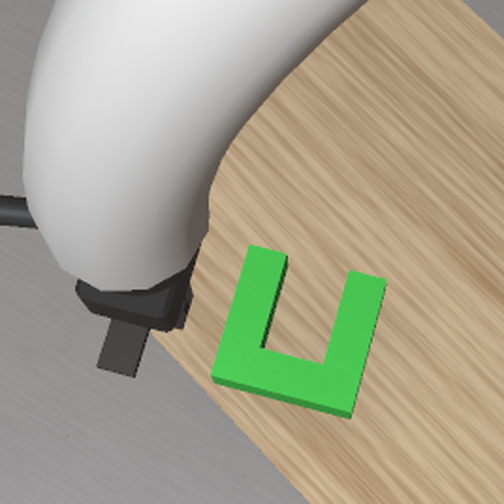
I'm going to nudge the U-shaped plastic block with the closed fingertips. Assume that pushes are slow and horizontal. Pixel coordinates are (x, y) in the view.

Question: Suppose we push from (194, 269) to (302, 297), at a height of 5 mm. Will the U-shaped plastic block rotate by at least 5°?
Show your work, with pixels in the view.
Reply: In the view, it goes mostly right.
The center of mass is at (297, 340).
The push's line passes above the center of mass.
Pushing right, above the center of mass, turns it clockwise.
Answer: Yes
